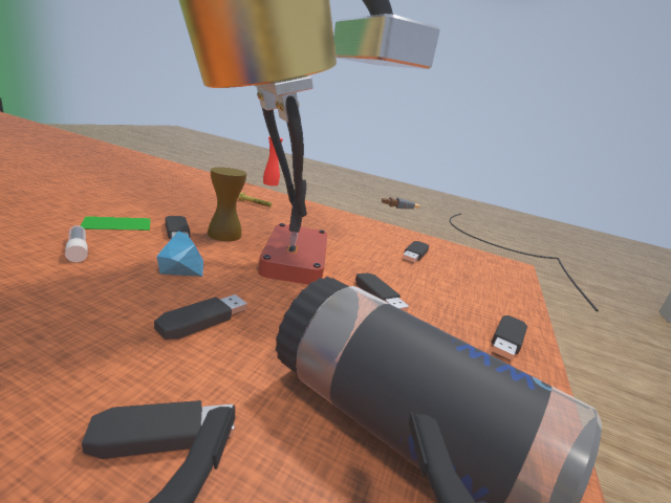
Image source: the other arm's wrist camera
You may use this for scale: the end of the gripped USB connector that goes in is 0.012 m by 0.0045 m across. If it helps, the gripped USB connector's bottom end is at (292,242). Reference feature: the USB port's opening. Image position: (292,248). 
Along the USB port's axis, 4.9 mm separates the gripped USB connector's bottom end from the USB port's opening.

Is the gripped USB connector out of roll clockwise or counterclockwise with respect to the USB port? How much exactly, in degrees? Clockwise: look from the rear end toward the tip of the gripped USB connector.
Hard to tell from this view: probably between 24° clockwise and 8° counterclockwise. A closer look or another angle would help.

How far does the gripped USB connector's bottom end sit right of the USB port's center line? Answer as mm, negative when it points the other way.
-0.3

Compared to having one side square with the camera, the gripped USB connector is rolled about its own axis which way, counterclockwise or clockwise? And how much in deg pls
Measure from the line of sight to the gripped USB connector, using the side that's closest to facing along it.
Unclear from this view: somewhere between 8° clockwise and 24° counterclockwise. A closer look or another angle would help.

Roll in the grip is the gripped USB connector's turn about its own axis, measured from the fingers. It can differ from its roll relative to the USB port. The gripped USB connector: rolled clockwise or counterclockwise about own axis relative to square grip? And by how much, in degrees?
Unclear from this view: somewhere between 52° clockwise and 20° clockwise. A closer look or another angle would help.

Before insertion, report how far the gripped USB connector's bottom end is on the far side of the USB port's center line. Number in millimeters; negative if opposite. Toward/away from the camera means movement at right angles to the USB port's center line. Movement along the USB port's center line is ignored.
0.0
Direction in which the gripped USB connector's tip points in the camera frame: [-0.18, 0.91, 0.38]
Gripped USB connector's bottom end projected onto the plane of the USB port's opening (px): (292,248)
